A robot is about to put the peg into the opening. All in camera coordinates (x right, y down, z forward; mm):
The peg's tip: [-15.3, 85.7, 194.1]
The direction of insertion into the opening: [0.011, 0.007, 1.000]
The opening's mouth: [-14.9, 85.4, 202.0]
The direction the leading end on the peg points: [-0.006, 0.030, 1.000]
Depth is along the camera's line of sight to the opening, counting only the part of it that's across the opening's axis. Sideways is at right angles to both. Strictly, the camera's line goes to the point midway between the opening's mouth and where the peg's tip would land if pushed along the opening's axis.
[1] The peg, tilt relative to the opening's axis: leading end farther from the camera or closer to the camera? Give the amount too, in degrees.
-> Farther, 1°
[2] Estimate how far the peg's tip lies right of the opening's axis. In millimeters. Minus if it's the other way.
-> 0
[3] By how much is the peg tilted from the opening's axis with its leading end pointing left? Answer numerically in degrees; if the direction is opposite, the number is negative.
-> 1
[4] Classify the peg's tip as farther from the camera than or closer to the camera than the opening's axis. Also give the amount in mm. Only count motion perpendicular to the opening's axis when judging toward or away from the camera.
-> 0 mm
